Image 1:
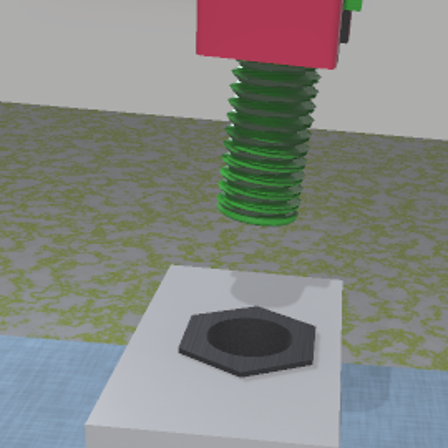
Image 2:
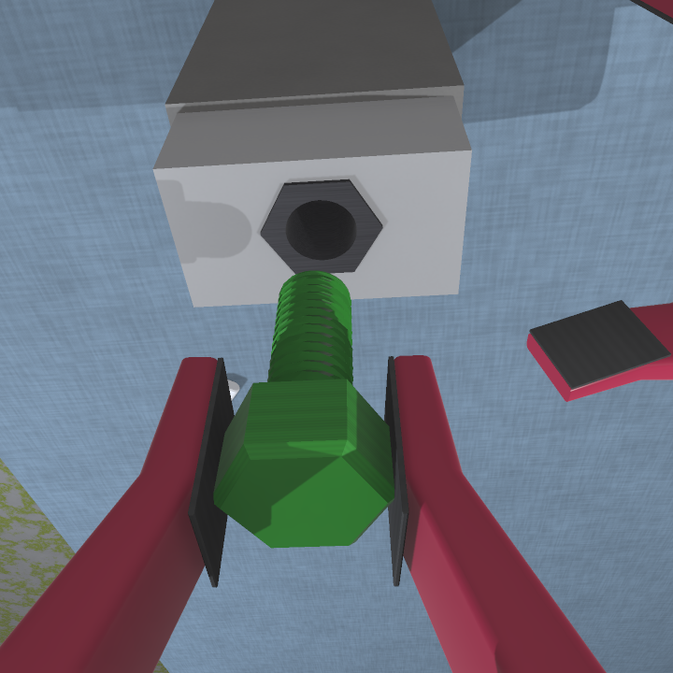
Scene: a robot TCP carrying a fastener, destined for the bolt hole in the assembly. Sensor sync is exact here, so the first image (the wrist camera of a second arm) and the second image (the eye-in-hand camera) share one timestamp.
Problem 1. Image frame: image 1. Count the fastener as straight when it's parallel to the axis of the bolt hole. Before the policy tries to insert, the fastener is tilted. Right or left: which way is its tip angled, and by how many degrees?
Left, 4.7 degrees
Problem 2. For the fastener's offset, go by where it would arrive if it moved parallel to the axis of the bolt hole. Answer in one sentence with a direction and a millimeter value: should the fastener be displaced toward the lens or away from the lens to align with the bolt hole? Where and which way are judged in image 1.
It should be displaced 0.9 mm toward the lens.
